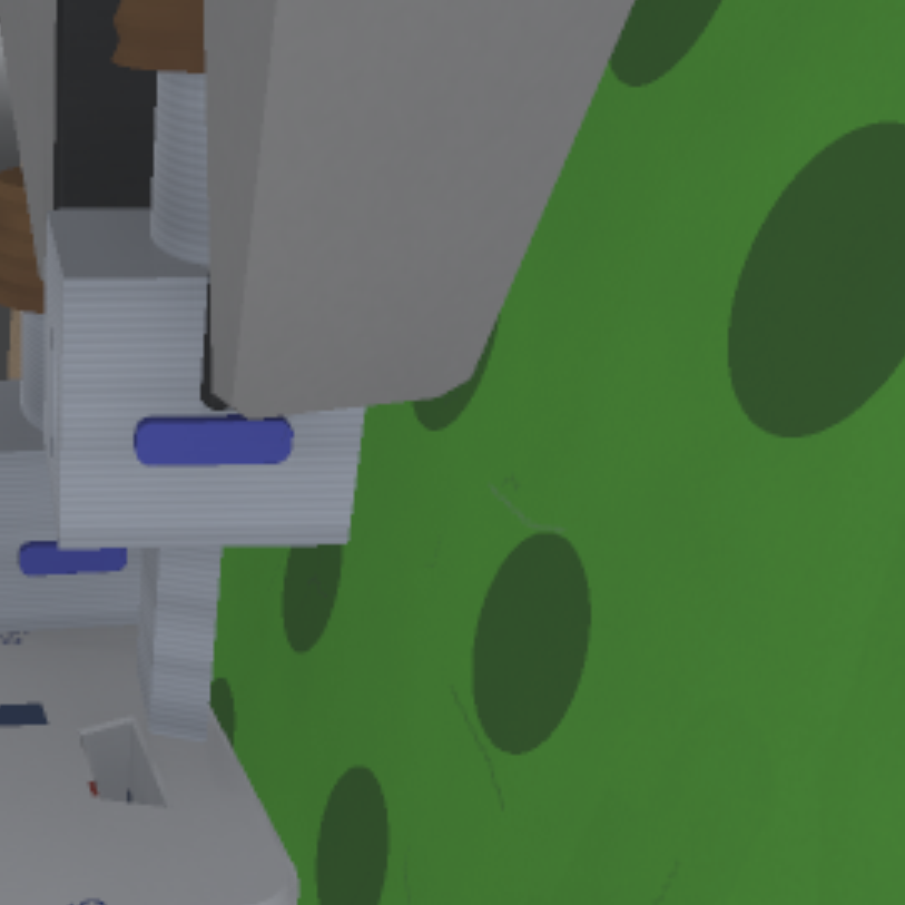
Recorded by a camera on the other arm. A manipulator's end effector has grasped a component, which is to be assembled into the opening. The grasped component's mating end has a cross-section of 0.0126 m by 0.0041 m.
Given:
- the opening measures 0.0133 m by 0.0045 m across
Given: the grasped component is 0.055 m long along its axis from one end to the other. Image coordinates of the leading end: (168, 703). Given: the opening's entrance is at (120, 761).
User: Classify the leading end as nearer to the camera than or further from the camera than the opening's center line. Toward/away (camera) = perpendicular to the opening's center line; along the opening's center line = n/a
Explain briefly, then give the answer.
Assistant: Leading end at (168, 703), opening at (120, 761)
Gap along the axis ≈ 4.0 mm
Pushed straight in, it lands at (165, 747)
Its miss has a component of 16.3 px further from the camera
Scale that way ≈ 6.49 px/mm
Offset = 16.3 / 6.49 = 2.5 mm
Answer: further
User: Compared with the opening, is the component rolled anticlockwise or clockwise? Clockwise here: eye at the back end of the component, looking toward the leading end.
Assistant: clockwise
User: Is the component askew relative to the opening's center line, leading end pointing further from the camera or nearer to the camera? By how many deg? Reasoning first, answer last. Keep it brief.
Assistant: Leading end at (168, 703)
30 mm back along its center line: (193, 312)
If it were straight, that would be at (195, 311)
The difference has a component of 0.9 px nearer to the camera
At about 3.67 px/mm, that's 0.9 / 3.67 = 0.2 mm
Its back end leans asin(0.2 / 30) = 0° that way
Answer: 0°
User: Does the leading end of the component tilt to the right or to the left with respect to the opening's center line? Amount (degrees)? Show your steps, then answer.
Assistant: Leading end at (168, 703)
30 mm back along its center line: (193, 312)
If it were straight, that would be at (195, 311)
The difference has a component of 2.2 px to the left
At about 15.06 px/mm, that's 2.2 / 15.06 = 0.1 mm
Its back end leans asin(0.1 / 30) = 0° that way
Answer: 0°
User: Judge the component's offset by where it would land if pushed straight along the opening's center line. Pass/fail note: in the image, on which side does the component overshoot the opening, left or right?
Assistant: Right
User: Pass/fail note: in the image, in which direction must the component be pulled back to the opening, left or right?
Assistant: Left
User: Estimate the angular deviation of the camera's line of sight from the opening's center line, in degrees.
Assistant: 59
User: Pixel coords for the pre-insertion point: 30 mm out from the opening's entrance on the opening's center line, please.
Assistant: (140, 379)
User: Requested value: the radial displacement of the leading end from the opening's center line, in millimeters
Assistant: 4.2
